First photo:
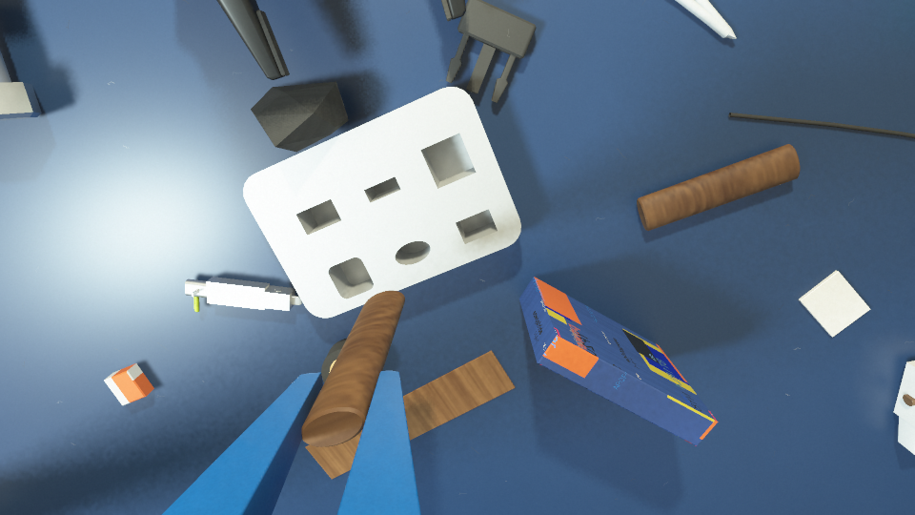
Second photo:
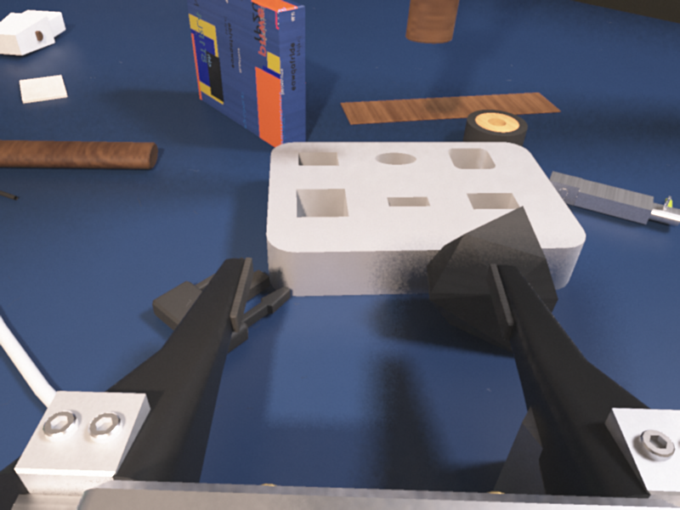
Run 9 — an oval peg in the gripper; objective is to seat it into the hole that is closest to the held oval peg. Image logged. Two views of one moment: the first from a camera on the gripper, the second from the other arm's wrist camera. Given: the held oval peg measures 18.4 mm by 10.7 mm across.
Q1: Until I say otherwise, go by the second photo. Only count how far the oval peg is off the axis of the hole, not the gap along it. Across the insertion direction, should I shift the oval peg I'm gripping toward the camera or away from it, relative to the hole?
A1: I should shift it toward the camera.
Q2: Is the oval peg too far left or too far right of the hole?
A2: right
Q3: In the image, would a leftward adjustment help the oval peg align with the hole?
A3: Yes
